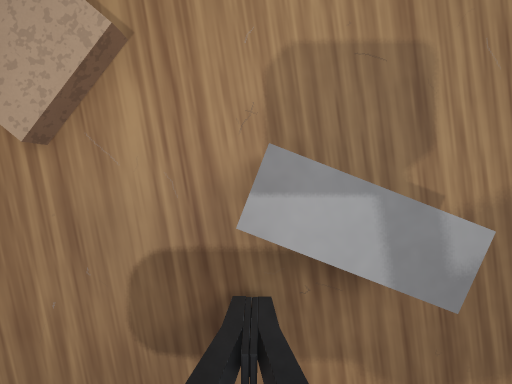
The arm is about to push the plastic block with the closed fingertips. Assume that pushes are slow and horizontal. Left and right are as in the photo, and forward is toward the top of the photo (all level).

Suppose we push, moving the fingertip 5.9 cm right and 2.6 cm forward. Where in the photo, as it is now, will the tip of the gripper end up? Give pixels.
(406, 245)

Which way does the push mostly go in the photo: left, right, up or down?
right

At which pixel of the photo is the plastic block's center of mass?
(343, 218)

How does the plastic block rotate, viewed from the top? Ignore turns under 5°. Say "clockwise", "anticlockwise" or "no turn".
anticlockwise

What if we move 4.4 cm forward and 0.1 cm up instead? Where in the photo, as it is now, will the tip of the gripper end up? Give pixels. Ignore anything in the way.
(251, 199)
